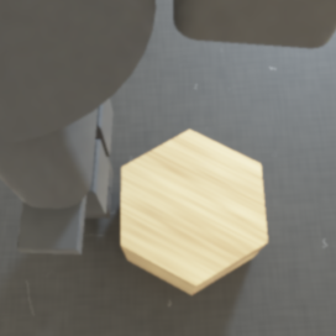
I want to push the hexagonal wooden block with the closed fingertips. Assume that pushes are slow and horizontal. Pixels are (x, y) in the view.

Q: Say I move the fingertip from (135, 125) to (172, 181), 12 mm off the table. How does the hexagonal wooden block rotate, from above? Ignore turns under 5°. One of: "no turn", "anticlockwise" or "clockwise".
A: no turn
